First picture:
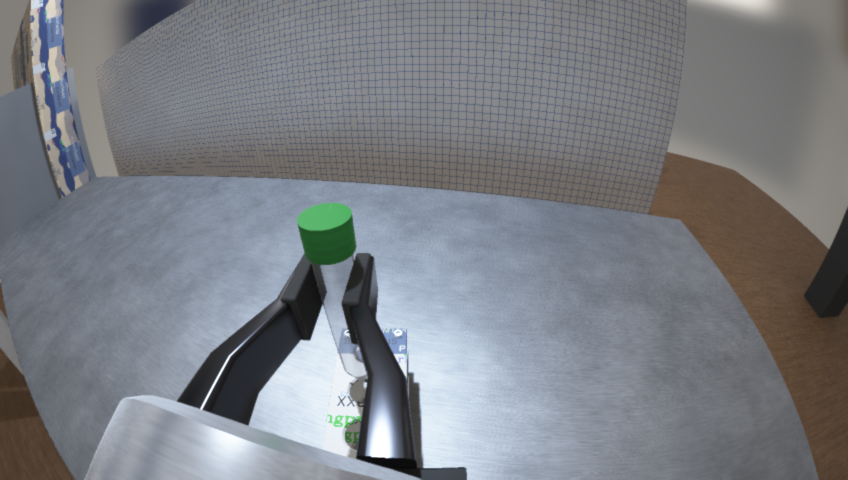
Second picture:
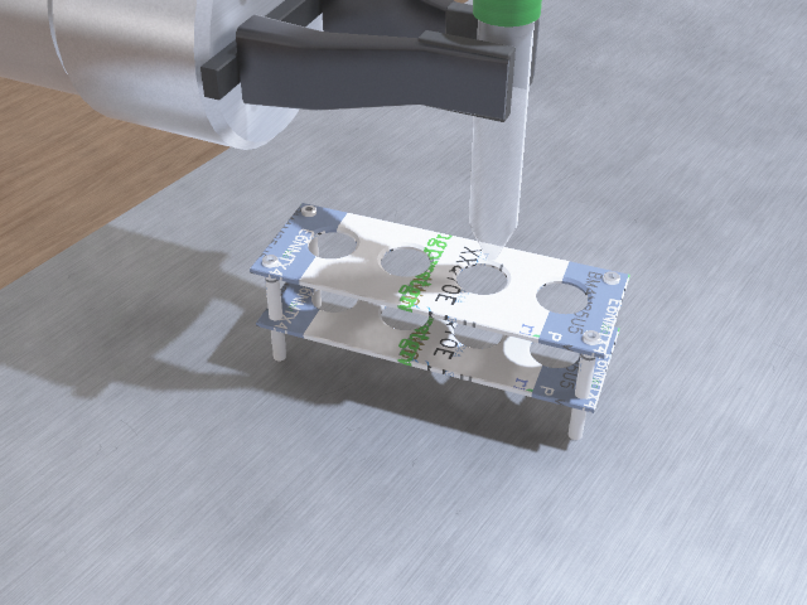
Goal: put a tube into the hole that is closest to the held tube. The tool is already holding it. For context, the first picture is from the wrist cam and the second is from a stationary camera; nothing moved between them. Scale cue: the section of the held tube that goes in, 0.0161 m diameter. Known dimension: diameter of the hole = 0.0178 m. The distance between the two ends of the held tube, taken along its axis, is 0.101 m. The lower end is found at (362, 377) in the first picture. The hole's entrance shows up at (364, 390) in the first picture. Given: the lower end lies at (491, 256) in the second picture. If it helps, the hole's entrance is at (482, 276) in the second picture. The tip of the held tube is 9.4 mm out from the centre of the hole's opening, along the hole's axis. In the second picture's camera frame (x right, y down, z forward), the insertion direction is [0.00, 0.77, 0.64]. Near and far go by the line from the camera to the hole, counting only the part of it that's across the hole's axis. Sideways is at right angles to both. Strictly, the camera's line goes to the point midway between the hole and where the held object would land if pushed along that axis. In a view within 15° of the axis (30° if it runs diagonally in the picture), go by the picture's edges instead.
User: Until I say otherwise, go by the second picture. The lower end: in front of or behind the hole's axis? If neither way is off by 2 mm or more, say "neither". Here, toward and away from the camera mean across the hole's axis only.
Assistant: neither
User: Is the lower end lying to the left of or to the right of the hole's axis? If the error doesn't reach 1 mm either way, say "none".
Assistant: Right
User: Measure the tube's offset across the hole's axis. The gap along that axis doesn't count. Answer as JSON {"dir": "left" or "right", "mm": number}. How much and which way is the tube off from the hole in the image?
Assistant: {"dir": "right", "mm": 2.5}
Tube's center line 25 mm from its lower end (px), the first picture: (354, 352)
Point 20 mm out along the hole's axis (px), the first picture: (358, 371)
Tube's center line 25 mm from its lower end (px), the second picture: (494, 195)
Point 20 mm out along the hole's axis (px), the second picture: (485, 229)
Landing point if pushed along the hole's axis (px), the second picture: (489, 278)
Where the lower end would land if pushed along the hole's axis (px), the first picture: (364, 386)
